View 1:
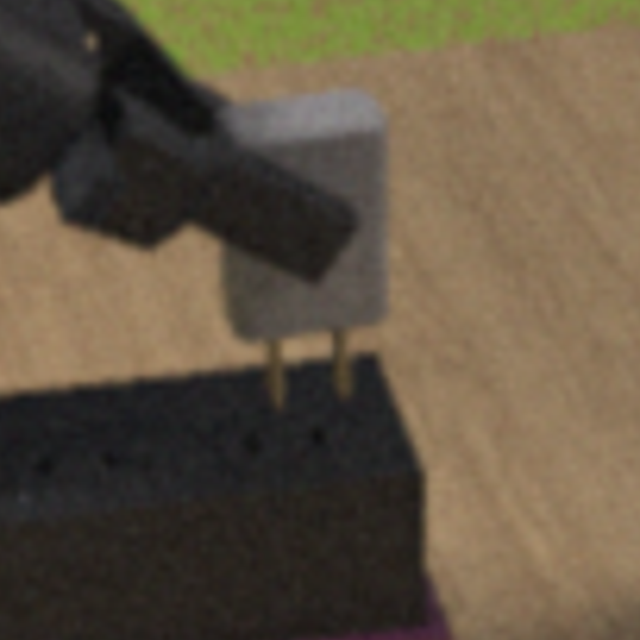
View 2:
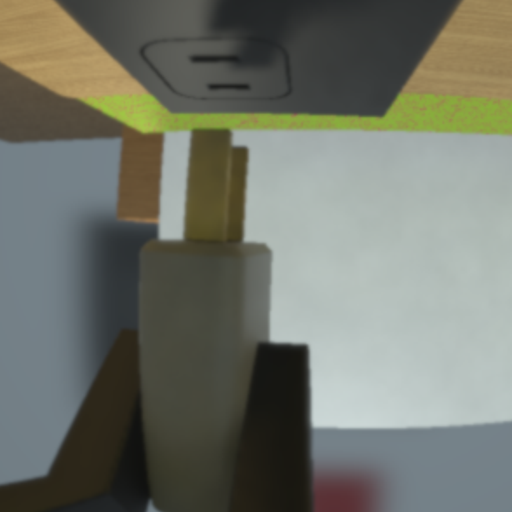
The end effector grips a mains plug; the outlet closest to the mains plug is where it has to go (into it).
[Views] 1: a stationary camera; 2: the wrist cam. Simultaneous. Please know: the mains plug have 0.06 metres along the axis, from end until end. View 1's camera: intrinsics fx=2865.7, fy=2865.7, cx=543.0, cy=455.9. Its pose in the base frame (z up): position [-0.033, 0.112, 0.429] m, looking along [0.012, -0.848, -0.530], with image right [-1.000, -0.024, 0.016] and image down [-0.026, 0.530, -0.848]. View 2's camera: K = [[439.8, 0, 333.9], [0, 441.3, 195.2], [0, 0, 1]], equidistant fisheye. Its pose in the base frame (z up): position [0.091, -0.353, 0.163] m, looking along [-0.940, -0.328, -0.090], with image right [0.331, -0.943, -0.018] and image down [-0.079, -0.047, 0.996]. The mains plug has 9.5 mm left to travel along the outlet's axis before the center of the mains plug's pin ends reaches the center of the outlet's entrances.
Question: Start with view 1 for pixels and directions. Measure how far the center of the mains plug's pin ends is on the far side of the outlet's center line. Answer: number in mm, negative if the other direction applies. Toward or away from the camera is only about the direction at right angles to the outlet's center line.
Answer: 0.7
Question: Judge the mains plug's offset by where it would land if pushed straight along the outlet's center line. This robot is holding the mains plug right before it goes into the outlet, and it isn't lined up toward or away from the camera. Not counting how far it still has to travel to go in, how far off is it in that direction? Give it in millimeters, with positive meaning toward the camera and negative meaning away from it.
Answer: -0.7 mm
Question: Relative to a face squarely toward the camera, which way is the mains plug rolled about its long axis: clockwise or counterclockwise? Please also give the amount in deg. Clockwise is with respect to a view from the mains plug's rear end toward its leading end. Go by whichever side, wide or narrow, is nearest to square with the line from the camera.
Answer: Hard to tell from this view: somewhere between 3° clockwise and 36° counterclockwise. A closer look or another angle would help.
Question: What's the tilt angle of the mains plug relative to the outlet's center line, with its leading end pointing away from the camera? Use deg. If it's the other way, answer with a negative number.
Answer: 1
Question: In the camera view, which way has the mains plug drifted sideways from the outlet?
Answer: To the right
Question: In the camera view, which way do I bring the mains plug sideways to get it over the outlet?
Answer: To the left
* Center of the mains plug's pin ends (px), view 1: (308, 394)
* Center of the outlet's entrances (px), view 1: (285, 439)
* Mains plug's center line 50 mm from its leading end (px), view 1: (301, 161)
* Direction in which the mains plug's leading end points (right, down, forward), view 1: [-0.02, 0.83, 0.55]
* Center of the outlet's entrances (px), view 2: (222, 74)
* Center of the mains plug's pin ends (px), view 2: (222, 138)
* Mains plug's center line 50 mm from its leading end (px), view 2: (214, 431)
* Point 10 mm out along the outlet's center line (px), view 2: (217, 134)
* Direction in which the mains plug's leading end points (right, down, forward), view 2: [0.04, -0.99, 0.09]
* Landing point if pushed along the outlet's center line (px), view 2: (226, 83)
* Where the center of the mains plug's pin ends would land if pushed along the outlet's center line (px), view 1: (309, 436)
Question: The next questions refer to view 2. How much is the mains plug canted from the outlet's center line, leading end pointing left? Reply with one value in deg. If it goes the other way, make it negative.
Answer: -1
